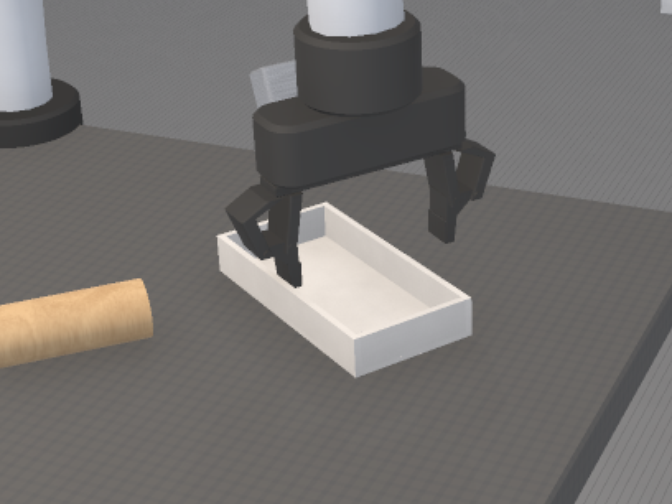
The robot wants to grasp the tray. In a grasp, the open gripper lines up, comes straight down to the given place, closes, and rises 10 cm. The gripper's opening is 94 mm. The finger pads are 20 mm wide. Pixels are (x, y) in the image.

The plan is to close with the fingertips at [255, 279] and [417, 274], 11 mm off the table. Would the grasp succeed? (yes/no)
no
